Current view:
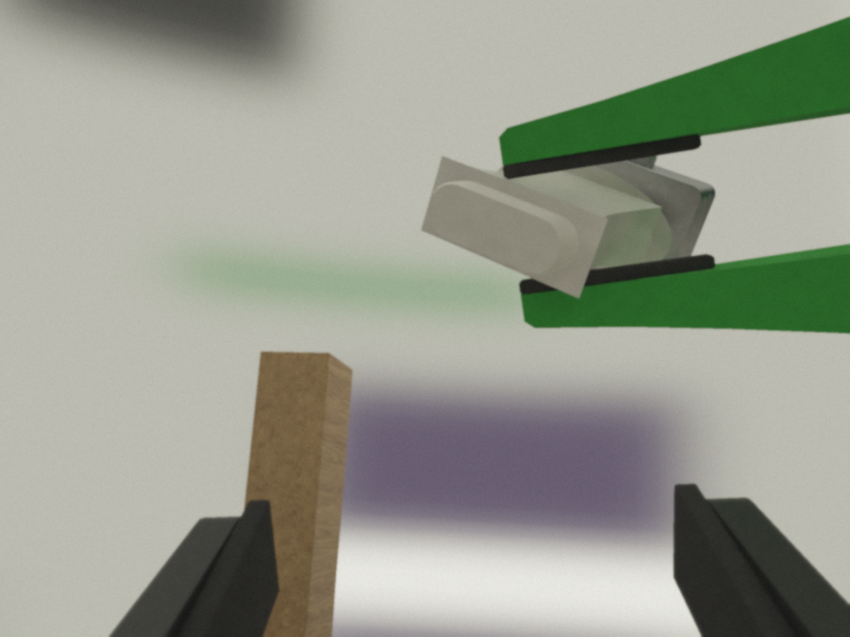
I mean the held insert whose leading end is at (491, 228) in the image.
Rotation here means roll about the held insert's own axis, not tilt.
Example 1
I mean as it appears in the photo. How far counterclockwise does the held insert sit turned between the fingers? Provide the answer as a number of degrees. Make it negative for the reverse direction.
-28

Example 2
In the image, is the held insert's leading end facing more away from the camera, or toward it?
toward

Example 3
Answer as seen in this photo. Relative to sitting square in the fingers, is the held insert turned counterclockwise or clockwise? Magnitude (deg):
28° clockwise
